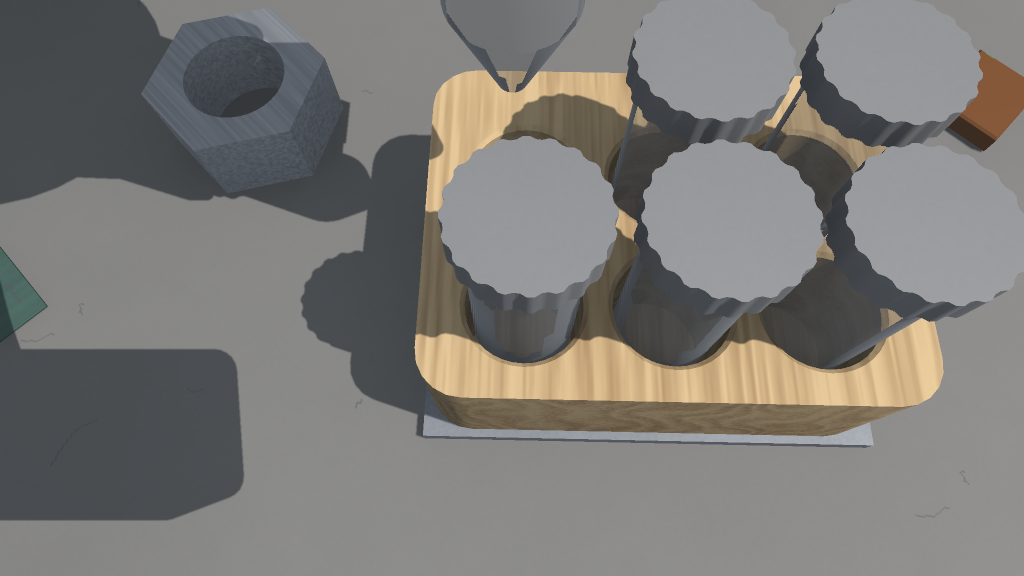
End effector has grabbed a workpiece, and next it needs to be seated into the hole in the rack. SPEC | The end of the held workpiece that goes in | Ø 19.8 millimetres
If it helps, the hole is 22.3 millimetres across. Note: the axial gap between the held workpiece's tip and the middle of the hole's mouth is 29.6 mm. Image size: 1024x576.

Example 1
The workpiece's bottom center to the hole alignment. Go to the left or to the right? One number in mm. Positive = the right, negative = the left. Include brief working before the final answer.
Bottom at (512, 79), hole at (526, 174)
Gap along the axis ≈ 29.6 mm
Pushed straight in, it lands at (512, 175)
Its miss has a component of 13.6 px to the left
Scale that way ≈ 4.96 px/mm
Offset = 13.6 / 4.96 = 2.7 mm
Answer: 2.7

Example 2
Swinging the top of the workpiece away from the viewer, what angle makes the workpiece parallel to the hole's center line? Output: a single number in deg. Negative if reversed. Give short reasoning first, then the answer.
If it were straight, the workpiece would be seen about 38° from end-on
It's seen about 38° from end-on
Its top leans 38 - 38 = 0°
Answer: 0

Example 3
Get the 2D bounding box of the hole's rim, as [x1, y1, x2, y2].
[471, 128, 581, 223]

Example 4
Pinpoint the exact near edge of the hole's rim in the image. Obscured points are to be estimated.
(525, 224)

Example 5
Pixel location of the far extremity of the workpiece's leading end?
(512, 67)

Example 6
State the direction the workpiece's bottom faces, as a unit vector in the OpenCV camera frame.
[0.00, 0.37, 0.93]

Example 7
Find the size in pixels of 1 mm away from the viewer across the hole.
4.3
